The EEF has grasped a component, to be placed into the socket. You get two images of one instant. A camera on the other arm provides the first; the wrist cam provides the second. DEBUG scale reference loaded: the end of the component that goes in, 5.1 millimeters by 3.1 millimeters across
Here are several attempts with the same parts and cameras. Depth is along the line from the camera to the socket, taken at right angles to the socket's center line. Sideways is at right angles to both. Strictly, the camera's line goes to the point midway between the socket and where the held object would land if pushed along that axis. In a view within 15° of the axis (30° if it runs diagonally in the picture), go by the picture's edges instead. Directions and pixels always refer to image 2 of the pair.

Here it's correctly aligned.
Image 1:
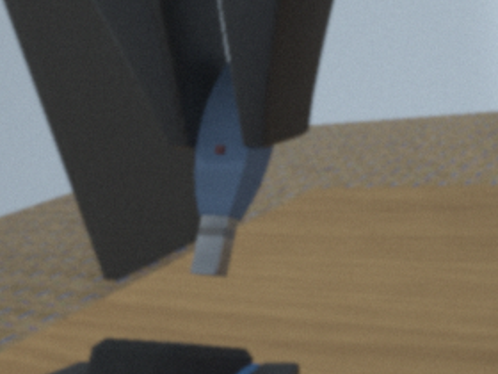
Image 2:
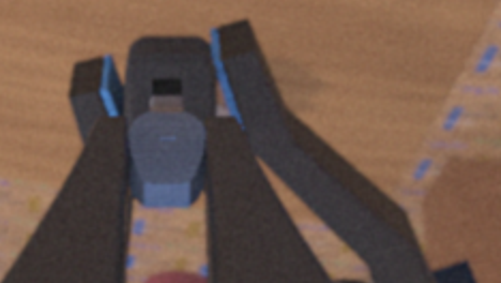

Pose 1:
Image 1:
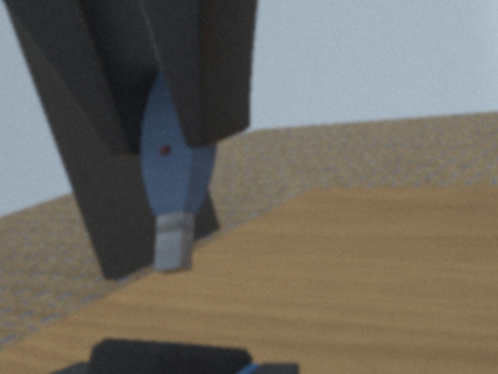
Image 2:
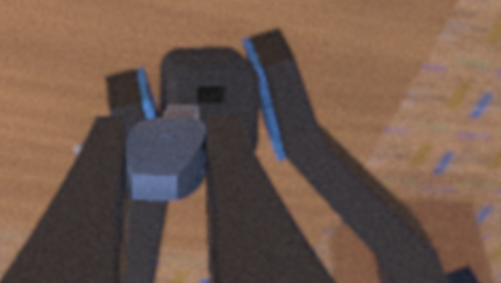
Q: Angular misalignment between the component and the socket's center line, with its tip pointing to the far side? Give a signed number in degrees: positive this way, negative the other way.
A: +7

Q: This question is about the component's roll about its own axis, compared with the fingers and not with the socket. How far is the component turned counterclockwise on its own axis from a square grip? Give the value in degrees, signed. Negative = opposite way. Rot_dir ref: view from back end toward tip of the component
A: 0

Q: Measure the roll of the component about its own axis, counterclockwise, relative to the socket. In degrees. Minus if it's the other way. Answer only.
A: 0

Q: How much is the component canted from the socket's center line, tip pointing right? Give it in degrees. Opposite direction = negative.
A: +10

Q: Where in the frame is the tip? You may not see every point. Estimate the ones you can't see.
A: (182, 113)

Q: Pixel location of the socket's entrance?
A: (211, 94)

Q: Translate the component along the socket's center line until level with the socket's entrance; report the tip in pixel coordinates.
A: (174, 97)

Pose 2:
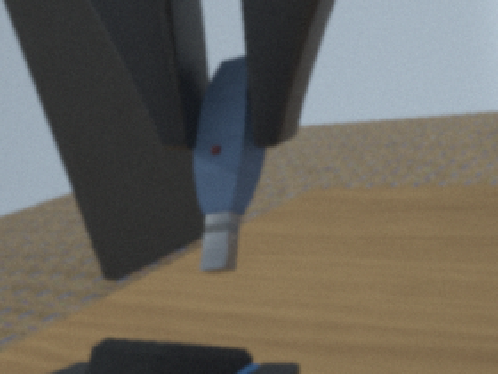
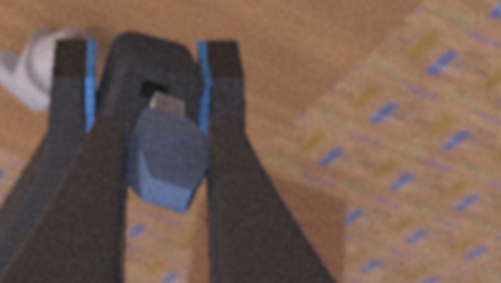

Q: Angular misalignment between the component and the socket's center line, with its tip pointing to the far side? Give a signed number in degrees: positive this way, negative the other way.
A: +6

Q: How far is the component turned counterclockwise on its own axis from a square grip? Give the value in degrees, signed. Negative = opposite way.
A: -21

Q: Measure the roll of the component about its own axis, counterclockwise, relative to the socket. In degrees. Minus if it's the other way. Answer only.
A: -4

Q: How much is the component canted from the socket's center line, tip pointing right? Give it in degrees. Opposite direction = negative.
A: +6

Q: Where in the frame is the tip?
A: (166, 104)

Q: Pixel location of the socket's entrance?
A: (155, 91)

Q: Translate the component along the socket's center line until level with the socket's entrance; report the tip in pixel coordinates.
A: (158, 80)

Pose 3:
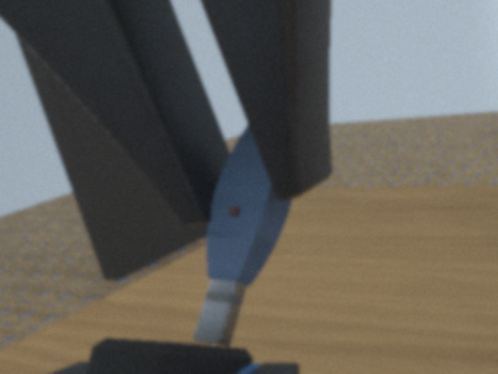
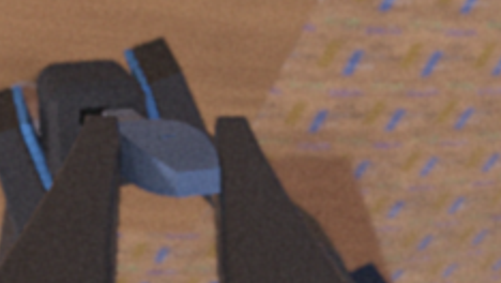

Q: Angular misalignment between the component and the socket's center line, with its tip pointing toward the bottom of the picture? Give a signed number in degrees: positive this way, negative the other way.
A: +5

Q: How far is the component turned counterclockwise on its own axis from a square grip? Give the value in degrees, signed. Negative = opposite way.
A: +1

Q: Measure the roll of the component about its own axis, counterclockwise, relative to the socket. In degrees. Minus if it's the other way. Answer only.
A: -2

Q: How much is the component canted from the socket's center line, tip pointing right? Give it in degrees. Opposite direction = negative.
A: -2

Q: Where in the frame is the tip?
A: (117, 118)

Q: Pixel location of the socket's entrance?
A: (95, 116)

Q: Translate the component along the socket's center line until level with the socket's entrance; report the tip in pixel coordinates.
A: (117, 117)

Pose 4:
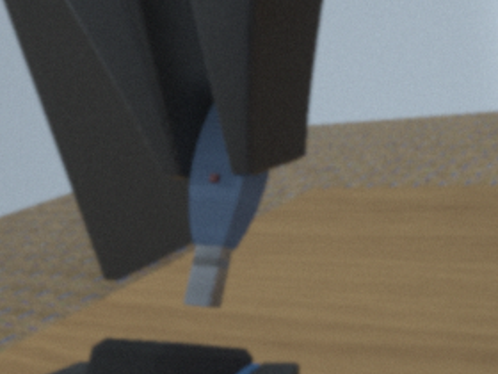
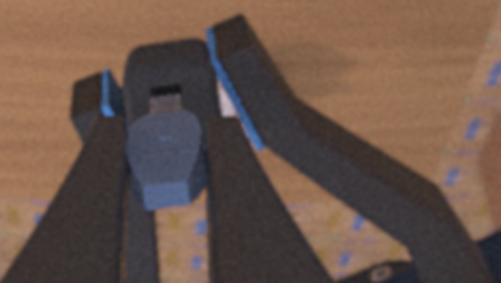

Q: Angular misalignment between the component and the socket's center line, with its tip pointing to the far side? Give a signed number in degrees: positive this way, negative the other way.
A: 0

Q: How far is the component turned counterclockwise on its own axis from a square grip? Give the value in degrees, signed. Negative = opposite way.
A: +8

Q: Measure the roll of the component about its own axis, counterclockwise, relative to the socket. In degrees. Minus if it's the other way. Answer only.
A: 0

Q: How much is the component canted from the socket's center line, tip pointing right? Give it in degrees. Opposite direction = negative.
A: 0

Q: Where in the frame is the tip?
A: (166, 104)

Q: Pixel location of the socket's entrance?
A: (166, 94)

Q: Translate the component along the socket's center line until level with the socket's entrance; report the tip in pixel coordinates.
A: (166, 94)
